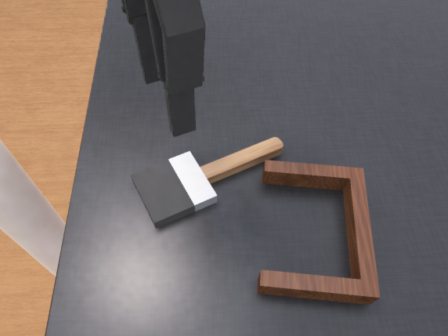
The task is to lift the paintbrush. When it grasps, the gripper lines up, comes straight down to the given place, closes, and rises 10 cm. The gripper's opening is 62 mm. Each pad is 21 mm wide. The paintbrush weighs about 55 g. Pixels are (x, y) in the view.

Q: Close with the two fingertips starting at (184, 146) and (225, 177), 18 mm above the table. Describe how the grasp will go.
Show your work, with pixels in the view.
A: Way in: clear.
Between the pads: nothing. They close 5 mm short of it.
Answer: The fingers miss it, and close on air.
